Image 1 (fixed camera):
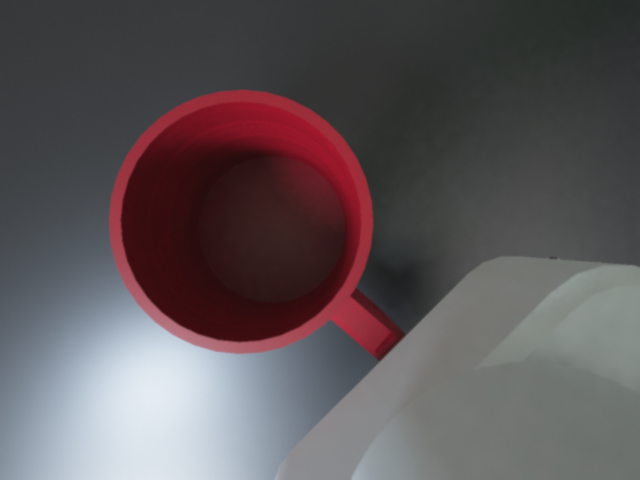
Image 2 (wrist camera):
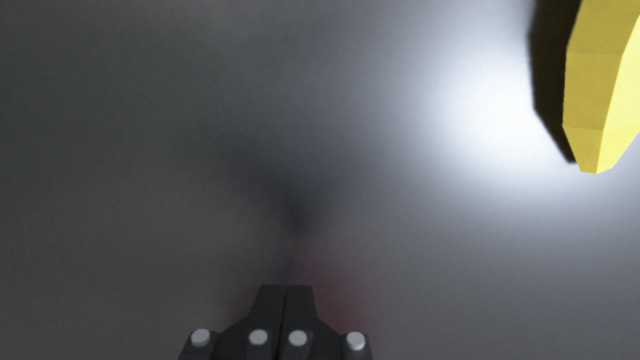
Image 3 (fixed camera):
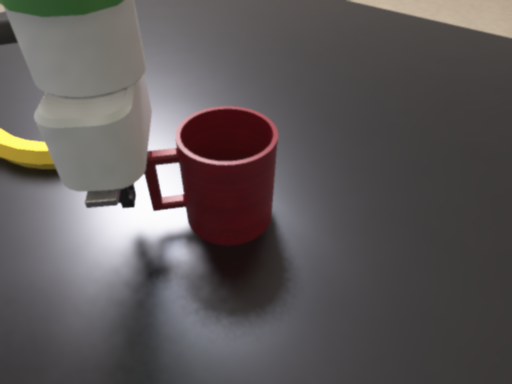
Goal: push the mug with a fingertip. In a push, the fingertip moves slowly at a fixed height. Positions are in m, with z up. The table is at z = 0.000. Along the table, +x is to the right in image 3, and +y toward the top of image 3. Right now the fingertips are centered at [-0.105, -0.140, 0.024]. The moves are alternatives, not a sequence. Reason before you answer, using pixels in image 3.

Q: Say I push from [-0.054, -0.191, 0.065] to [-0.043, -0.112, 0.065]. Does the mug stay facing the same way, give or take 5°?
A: Center of mass: [221, 182]
Path: [173, 212] to [201, 145]
Looking along the push, its line passes 0.020 m left of the center of mass.
Pushing on the left turns it clockwise.
Answer: No

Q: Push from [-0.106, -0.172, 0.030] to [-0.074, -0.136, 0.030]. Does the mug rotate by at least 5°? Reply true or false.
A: Center of mass: [221, 182]
Path: [117, 224] to [165, 193]
Looking along the push, its line passes 0.031 m left of the center of mass.
Pushing on the left turns it clockwise.
Answer: true
